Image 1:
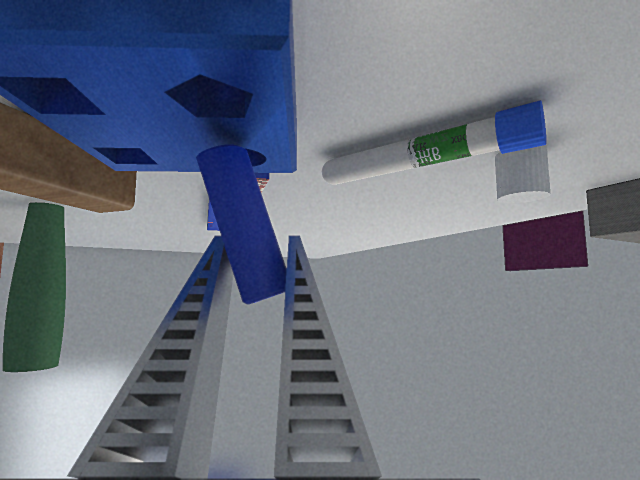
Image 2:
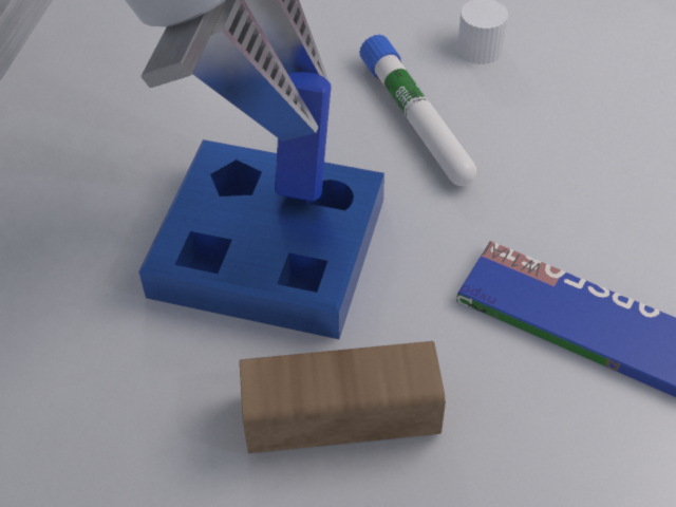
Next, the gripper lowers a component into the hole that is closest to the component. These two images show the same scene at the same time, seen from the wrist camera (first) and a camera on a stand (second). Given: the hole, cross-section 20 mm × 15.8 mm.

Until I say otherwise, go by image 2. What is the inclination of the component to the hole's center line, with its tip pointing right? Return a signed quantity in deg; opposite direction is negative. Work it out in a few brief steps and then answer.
Tip at [297, 193]
50 mm back along its center line: [306, 81]
If it were straight, that would be at [292, 104]
The difference has a component of 14.7 px right
At about 2.6 px/mm, that's 14.7 / 2.6 = 5.7 mm
Its tail end leans asin(5.7 / 50) = 7° that way, so its tip points left
Final answer: -7
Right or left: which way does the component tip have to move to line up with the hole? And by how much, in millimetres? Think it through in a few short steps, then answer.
Tip at [297, 193], hole at [329, 197]
Gap along the axis ≈ 4.4 mm
Pushed straight in, it lands at [298, 200]
Its miss has a component of 31.6 px left
Scale that way ≈ 2.38 px/mm
Offset = 31.6 / 2.38 = 13.3 mm
Final answer: Right, 13.3 mm
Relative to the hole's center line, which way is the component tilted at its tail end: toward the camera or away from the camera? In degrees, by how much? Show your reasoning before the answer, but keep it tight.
If it were straight, the component would be seen about 42° from end-on
It's seen about 60° from end-on
Its tail end leans 60 - 42 = 18° away from the camera, so its tip points toward the camera
Final answer: Away, 18°
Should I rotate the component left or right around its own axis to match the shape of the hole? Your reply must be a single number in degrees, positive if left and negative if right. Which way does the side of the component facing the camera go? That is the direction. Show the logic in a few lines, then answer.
Across its tip, its midline runs from [277, 189] to [317, 196]
Matched to the hole, that would run from [278, 189] to [317, 197]
So it's rolled about 2° right
Final answer: +2
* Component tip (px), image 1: [218, 157]
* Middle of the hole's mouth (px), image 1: [239, 158]
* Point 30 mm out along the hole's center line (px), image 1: [237, 237]
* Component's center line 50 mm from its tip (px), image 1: [264, 298]
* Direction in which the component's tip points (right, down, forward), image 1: [-0.33, -0.94, 0.10]
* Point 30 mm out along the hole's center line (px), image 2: [328, 146]
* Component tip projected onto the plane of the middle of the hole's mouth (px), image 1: [218, 144]
